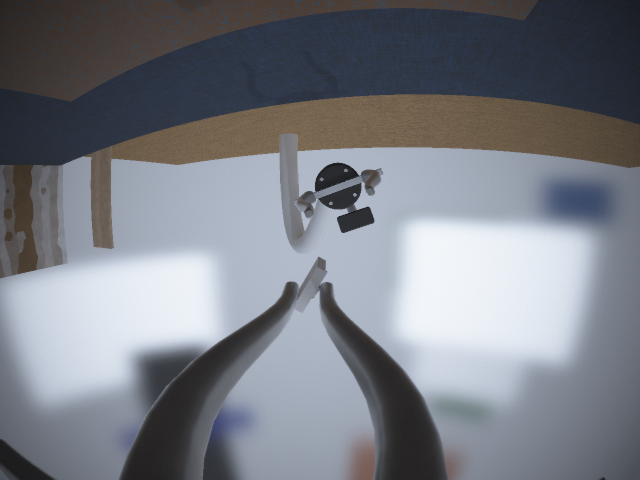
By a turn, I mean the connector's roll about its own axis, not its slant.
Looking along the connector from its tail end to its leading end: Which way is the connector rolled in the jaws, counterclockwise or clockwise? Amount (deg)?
29° clockwise
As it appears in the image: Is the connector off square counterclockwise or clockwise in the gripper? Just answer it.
Clockwise
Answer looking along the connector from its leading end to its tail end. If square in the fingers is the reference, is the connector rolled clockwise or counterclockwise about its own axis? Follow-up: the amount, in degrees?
29° counterclockwise
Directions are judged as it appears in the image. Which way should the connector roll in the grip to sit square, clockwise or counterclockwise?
Counterclockwise
